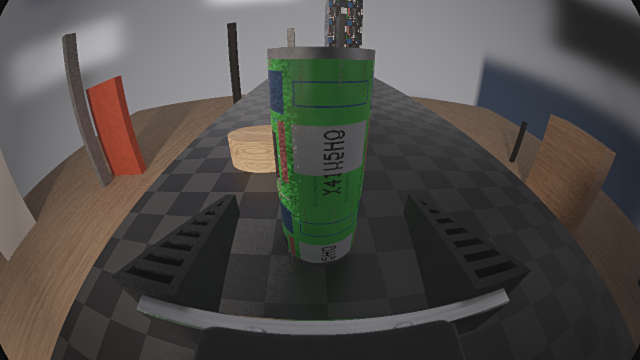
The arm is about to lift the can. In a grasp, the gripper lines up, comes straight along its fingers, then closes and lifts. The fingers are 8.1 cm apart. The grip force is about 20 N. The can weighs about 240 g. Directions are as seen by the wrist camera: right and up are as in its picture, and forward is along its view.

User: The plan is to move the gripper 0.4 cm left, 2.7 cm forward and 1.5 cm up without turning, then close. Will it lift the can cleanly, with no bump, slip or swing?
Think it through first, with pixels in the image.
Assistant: Open fingertips: (247, 174) and (383, 174)
Their height above the table: 6.5 cm
Way in: clear.
The fingers overlap it by 1.9 cm from their tips.
Width at the pads: 4.9 cm
Once gripped, the pads press on it about 20° from head-on.
Weight: about 240 g
Center of mass: (320, 164)
The pads can hold that.
Answer: Yes
